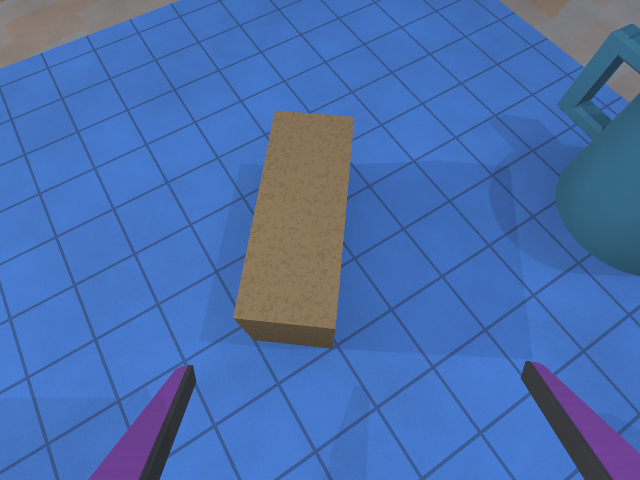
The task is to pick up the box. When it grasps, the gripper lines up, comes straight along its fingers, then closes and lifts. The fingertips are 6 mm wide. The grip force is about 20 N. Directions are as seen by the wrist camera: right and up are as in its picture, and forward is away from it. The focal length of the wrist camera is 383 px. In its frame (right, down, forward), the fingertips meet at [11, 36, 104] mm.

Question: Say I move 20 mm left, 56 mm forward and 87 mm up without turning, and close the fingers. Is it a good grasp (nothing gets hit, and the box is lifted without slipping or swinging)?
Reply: No

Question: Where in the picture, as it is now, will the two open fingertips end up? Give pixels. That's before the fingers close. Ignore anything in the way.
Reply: [191, 119] and [404, 116]

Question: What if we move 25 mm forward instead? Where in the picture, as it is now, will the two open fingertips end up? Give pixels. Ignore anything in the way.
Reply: [218, 347] and [483, 344]
